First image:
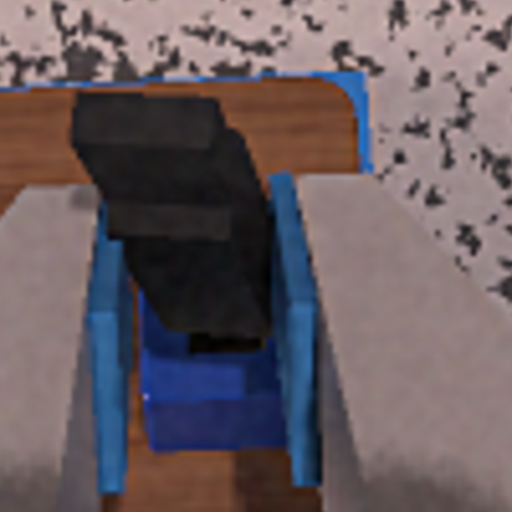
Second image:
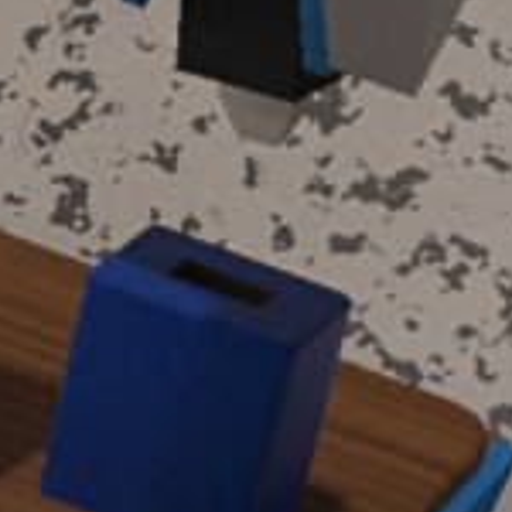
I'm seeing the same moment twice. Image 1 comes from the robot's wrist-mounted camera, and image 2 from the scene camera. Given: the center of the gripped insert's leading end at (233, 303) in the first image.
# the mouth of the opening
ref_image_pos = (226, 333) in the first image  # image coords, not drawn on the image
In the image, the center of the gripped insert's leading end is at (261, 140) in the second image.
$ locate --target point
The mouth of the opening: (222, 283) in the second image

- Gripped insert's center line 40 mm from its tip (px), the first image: (155, 145)
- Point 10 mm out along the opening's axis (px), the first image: (225, 297)
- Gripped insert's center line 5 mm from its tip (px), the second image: (266, 72)
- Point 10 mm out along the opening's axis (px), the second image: (253, 154)
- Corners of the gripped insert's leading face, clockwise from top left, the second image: (238, 137), (247, 132), (284, 143), (275, 148)
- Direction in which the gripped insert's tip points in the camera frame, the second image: [-0.10, 0.87, 0.49]
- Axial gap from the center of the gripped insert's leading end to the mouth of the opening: 11.6 mm
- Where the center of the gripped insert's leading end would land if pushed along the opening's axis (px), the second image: (224, 290)
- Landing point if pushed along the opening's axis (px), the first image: (233, 344)

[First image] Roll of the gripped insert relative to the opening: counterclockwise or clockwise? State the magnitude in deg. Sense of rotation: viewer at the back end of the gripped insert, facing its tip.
Clockwise, 8.9°

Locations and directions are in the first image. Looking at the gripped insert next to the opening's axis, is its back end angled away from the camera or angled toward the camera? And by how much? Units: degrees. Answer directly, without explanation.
Toward, 3.1°

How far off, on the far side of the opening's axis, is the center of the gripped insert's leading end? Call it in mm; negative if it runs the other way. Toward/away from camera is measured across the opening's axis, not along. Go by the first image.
-1.1

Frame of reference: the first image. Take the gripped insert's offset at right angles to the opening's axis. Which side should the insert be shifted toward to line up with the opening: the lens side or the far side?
the far side

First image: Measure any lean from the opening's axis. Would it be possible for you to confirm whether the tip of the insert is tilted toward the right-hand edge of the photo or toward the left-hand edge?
It is tilted toward the right-hand edge.

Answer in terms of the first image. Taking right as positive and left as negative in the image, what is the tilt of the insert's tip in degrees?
8.0°

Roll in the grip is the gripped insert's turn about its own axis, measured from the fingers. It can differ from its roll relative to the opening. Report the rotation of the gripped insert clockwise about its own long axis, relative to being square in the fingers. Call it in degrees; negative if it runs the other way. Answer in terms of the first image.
8.7

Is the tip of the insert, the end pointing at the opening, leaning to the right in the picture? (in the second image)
Yes

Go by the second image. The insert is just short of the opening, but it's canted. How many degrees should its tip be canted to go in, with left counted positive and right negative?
+8.6°
